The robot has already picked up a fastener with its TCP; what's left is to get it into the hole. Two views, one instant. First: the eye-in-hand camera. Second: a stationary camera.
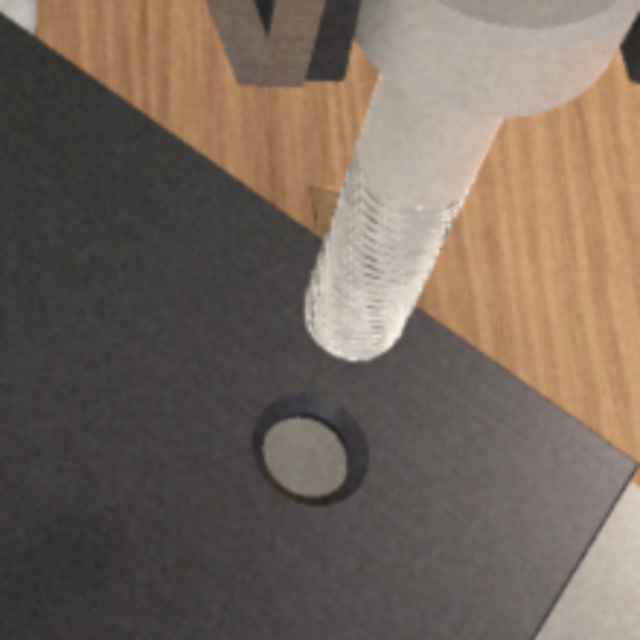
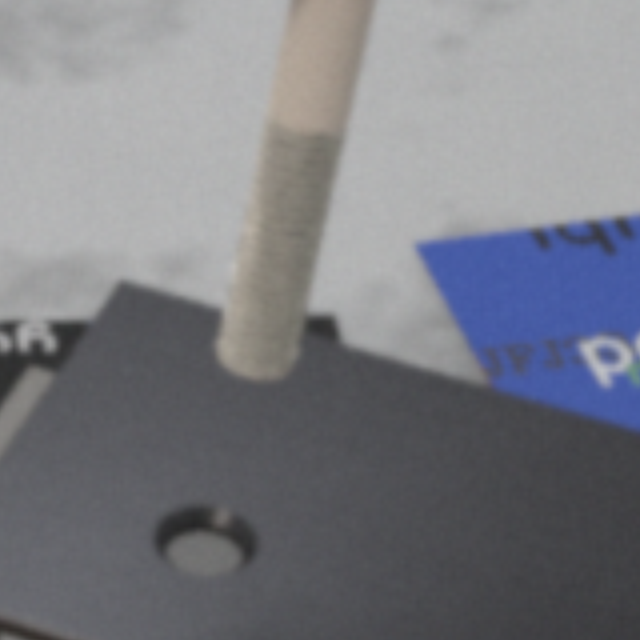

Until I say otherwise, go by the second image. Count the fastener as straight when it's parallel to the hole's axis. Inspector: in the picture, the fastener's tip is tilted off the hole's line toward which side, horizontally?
Left
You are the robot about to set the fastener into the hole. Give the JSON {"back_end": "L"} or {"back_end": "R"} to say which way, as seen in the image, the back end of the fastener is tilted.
{"back_end": "R"}
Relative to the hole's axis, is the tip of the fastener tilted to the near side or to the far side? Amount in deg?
7° to the near side
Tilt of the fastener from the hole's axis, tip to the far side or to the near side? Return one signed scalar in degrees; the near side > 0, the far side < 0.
7
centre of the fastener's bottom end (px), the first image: (352, 315)
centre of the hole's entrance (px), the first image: (310, 448)
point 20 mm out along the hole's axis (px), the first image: (370, 356)
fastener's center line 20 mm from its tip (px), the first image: (397, 203)
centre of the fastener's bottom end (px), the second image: (255, 358)
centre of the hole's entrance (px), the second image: (205, 540)
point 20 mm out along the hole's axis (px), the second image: (221, 390)
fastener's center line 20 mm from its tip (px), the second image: (294, 178)
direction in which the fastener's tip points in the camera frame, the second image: [-0.13, 0.73, 0.67]
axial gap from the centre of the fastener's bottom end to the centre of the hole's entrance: 24.6 mm
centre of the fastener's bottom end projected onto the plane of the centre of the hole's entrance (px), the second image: (233, 544)
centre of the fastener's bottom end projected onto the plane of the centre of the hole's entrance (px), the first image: (281, 434)
